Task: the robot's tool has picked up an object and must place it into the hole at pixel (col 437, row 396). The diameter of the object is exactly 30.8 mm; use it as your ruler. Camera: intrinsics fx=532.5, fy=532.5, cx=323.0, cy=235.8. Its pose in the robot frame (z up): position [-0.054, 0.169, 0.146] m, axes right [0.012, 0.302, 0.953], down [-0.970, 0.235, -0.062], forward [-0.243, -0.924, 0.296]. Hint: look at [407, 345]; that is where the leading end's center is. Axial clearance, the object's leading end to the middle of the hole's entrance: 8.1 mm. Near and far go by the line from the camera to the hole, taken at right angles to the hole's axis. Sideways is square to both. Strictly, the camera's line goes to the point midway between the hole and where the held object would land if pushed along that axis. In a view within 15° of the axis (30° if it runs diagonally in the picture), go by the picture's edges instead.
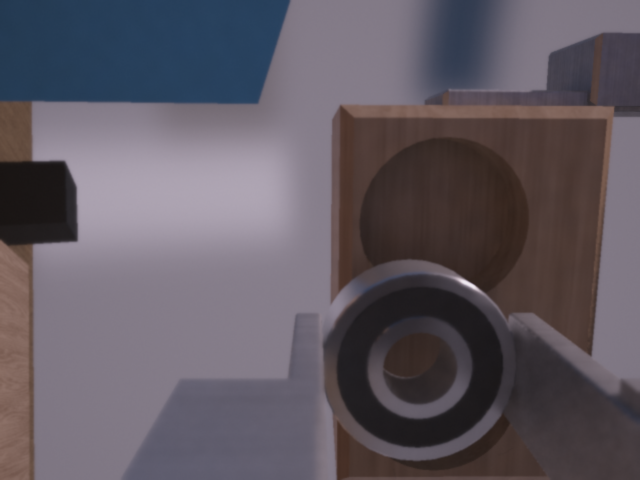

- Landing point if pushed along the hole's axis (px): [400, 330]

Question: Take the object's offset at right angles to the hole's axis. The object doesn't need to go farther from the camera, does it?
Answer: Yes, it does.

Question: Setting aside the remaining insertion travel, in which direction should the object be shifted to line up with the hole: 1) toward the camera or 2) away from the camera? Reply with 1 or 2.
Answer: 2

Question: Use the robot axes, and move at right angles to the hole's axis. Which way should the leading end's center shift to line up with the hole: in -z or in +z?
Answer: +z

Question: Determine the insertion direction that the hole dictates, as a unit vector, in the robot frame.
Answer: [-0.08, -0.95, 0.29]
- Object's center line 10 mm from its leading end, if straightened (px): [418, 368]

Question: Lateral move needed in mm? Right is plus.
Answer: 0.9 mm

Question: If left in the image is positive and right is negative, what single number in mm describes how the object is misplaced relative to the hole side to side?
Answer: +0.9 mm
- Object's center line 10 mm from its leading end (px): [418, 366]
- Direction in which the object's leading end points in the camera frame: [-0.03, -0.13, 0.99]

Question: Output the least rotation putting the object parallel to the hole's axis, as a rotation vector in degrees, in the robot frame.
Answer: [-1, 1, 2]
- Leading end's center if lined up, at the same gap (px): [447, 417]

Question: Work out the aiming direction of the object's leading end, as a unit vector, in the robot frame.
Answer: [-0.12, -0.95, 0.28]
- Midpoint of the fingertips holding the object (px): [412, 362]
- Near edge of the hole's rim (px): [403, 327]

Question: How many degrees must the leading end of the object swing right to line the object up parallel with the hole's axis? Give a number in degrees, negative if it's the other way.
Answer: 2
